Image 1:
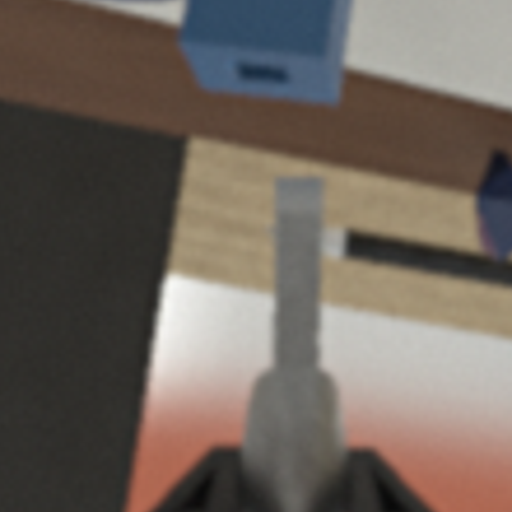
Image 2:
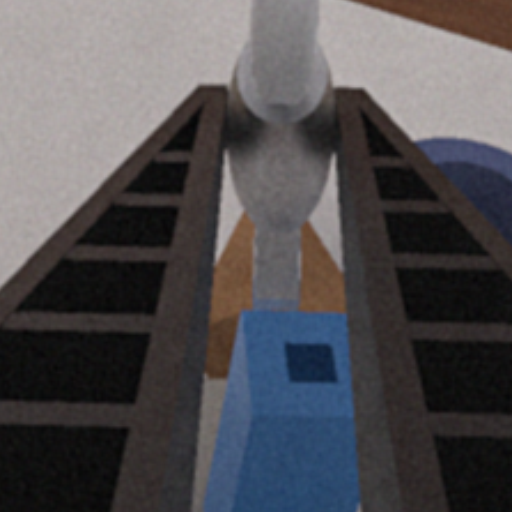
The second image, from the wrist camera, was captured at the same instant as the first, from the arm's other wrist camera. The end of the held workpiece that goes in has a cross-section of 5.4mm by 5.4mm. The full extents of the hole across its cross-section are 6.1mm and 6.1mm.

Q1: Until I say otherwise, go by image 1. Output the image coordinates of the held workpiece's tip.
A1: [299, 187]
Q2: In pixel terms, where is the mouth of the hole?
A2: [261, 74]
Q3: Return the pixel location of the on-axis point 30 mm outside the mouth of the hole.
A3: [219, 334]
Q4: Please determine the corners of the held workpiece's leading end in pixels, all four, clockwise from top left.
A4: [275, 175], [324, 176], [322, 199], [275, 198]
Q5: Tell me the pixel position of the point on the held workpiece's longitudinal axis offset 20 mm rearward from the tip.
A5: [296, 354]
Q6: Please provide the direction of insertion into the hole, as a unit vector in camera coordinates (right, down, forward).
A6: [0.16, -0.98, 0.12]
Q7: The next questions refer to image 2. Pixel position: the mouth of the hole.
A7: [311, 362]
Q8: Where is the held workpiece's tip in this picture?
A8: [276, 290]
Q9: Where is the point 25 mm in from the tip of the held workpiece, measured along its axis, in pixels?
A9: [279, 174]
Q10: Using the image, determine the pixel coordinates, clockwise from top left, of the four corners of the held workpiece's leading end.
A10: [254, 269], [298, 271], [298, 312], [253, 310]
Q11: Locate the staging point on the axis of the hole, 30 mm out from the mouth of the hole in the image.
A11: [354, 182]
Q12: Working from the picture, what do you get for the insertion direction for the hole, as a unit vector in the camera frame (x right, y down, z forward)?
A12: [-0.14, 0.82, 0.55]
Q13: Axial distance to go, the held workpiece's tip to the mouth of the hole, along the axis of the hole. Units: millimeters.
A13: 13 mm
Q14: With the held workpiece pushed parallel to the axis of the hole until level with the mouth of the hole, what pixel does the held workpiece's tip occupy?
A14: [261, 361]
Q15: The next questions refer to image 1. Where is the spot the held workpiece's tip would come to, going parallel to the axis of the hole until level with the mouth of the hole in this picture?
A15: [316, 80]
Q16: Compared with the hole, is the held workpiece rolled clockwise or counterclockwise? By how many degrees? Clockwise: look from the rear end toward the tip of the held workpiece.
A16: 5.3 degrees clockwise
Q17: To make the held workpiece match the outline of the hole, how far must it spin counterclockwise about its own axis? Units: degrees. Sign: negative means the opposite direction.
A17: 5.3
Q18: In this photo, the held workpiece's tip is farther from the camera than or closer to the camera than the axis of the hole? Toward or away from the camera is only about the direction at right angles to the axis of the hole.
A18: Closer
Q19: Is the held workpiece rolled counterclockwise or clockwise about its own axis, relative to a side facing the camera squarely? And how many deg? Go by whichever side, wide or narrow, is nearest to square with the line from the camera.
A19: Can't tell exactly from this view: probably between 8.0 degrees clockwise and 37.0 degrees counterclockwise. A closer look or another angle would help.
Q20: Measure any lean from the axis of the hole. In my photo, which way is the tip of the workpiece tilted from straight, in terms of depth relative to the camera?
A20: Away from the camera
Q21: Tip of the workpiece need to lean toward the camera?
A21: Yes
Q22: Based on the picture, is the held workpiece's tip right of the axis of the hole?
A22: Yes
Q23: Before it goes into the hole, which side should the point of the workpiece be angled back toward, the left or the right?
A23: It should be angled back toward the right.
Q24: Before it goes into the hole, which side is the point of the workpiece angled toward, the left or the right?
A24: It's angled toward the left.
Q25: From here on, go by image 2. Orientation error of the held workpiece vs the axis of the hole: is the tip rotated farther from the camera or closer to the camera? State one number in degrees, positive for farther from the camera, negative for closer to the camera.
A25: 16.4
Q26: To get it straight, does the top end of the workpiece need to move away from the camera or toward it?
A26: Away
